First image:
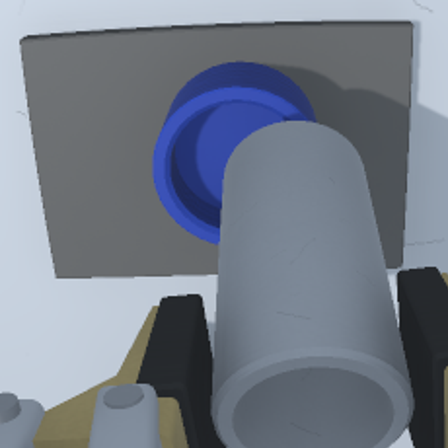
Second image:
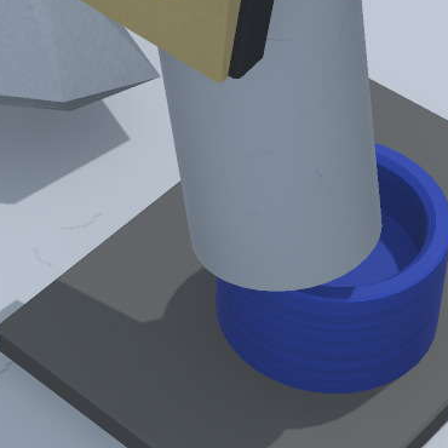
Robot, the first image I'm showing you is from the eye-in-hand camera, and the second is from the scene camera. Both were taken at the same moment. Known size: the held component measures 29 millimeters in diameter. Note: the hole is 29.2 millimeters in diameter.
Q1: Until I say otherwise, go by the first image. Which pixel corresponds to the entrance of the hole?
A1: [238, 171]
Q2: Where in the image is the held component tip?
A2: [294, 182]
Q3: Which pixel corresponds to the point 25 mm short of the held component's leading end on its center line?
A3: [300, 260]
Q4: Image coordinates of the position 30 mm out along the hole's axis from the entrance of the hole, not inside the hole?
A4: [233, 236]
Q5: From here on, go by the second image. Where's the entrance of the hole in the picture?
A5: [334, 212]
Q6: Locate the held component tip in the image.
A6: [285, 227]
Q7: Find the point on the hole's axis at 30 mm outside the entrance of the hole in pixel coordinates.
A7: [347, 68]
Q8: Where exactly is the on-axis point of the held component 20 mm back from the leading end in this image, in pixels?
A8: [271, 121]
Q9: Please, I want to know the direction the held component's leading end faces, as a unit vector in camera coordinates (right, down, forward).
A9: [0.18, 0.82, 0.55]
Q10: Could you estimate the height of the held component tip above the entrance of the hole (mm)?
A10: 5.1
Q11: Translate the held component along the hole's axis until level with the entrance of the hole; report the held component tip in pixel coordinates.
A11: [283, 250]
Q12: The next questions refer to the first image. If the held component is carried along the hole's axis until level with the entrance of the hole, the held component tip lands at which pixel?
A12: [293, 173]
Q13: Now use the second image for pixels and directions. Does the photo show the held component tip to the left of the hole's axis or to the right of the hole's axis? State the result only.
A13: Left
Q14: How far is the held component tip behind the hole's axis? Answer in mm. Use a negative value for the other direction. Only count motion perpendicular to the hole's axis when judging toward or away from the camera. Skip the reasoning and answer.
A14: -9.0
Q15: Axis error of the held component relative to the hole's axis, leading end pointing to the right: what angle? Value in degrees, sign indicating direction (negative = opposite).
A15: 9
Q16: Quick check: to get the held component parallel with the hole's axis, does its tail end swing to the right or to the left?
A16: Right
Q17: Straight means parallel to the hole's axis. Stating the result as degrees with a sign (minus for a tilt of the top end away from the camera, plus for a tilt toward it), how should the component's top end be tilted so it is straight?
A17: +6°
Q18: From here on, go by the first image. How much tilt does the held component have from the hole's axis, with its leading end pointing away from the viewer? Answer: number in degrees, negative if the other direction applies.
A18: -11
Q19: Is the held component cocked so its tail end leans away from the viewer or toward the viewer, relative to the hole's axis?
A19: Away
